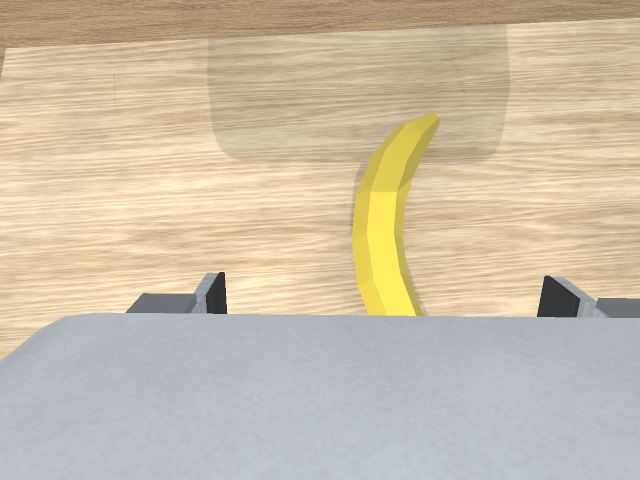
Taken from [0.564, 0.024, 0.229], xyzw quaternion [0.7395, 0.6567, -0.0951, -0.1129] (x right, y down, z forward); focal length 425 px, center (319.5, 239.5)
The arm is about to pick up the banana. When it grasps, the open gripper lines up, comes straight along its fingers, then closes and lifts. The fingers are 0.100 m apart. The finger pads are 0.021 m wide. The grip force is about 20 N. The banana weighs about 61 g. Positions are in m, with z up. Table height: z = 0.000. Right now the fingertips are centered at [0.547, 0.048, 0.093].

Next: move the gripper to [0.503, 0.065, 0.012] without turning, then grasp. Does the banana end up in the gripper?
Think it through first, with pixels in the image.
Open fingertips: [285, 239] and [471, 241]
Their height above the table: 0.012 m
Way in: clear.
The fingers overlap it by 0.022 m from their tips.
Width at the pads: 0.028 m
Once gripped, the pads press on it about 10° from head-on.
Weight: about 61 g
Center of mass: [393, 239]
The pads can hold that.
Answer: Yes

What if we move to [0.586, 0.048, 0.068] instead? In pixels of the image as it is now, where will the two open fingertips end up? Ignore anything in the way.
[247, 423] and [532, 426]

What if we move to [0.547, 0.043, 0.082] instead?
[220, 308] and [510, 311]
